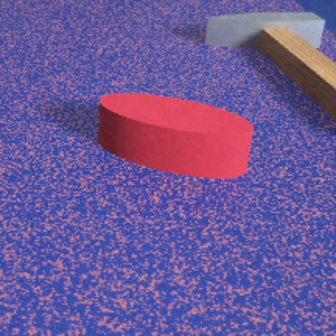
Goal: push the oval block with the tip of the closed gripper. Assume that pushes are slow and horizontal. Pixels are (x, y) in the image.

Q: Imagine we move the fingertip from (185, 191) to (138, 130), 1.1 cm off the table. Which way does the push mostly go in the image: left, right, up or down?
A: up

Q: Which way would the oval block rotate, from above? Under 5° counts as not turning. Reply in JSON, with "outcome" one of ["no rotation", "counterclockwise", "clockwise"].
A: {"outcome": "clockwise"}
